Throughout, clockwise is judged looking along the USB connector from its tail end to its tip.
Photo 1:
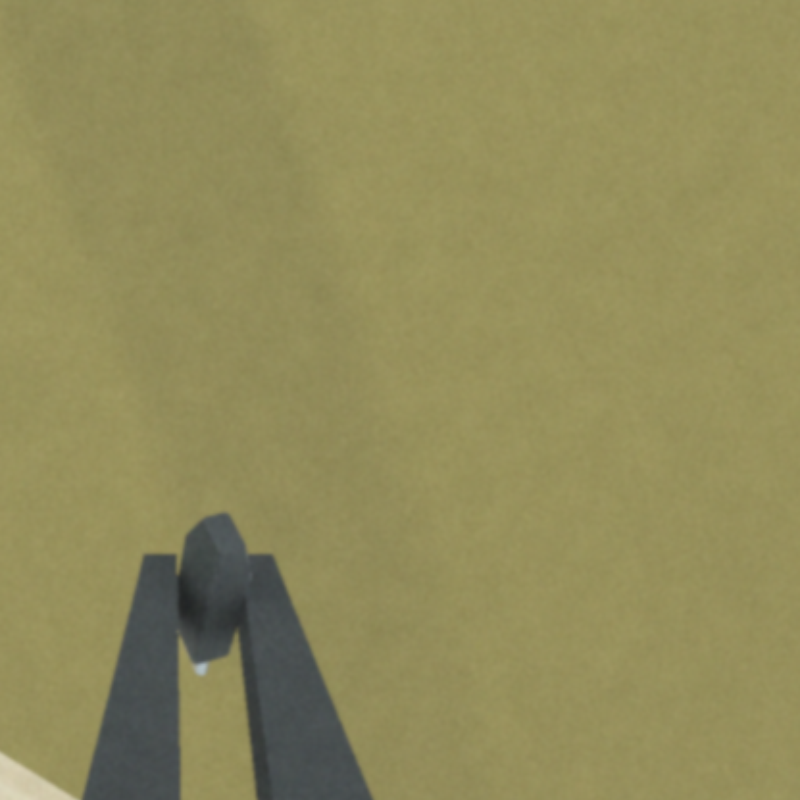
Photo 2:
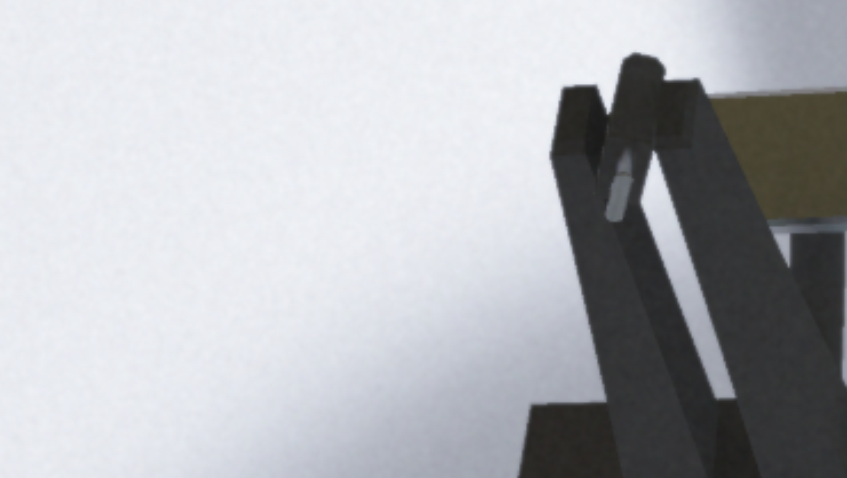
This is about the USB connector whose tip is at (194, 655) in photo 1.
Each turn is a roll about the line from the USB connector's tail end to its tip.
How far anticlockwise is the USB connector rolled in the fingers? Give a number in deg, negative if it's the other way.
21
